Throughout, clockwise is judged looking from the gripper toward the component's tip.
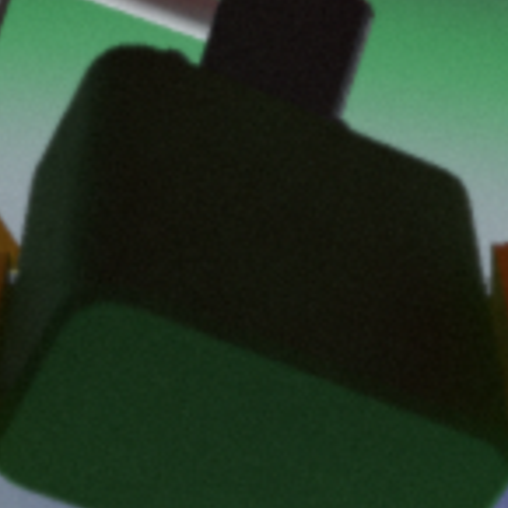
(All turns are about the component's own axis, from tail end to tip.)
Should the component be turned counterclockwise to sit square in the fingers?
yes
